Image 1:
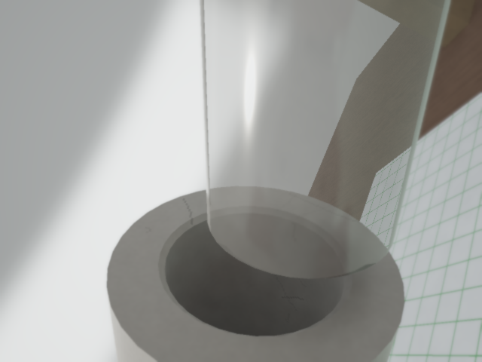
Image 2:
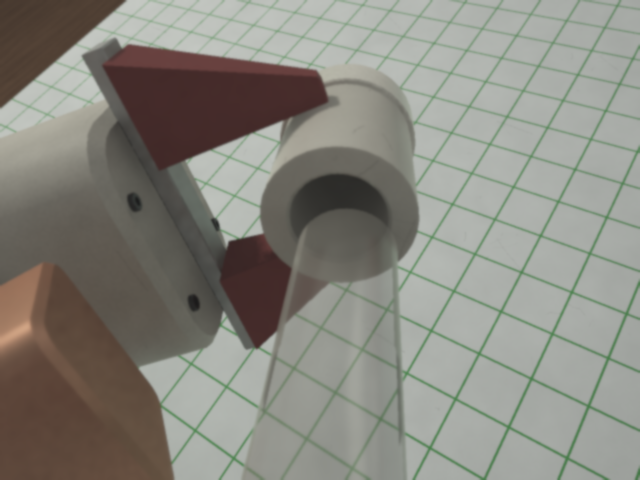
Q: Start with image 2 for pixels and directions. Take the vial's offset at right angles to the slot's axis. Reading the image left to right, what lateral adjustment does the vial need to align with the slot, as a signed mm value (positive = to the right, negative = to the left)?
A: -2.8 mm

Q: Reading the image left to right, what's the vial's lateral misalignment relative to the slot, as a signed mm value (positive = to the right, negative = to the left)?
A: +2.8 mm

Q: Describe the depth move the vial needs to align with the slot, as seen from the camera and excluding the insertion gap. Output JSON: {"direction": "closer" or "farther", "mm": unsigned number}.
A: {"direction": "closer", "mm": 4.4}

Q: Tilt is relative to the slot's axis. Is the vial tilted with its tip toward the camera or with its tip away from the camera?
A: It's tilted 2° with its tip away from the camera.

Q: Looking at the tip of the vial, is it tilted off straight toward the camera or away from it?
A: Away

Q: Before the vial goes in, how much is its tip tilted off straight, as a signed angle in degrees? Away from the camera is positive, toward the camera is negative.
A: +2°
